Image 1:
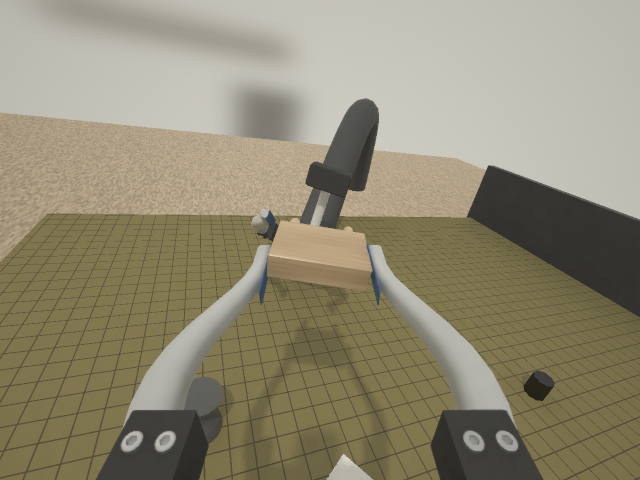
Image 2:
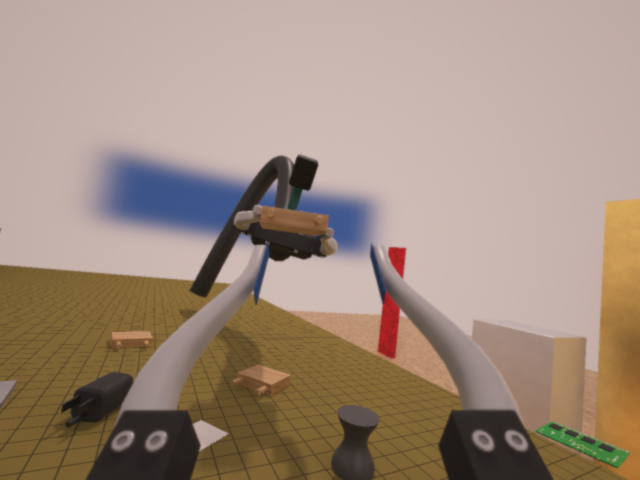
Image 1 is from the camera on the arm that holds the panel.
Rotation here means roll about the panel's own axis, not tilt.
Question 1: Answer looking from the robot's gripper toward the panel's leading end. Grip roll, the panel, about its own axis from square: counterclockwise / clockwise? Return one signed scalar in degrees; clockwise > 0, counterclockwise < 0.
9
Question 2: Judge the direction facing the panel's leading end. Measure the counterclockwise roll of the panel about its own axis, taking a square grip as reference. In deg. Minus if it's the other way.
9
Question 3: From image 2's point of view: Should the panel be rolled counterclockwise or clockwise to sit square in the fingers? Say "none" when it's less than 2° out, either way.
Clockwise
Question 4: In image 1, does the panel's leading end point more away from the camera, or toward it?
Away
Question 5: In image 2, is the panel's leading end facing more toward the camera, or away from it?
Toward
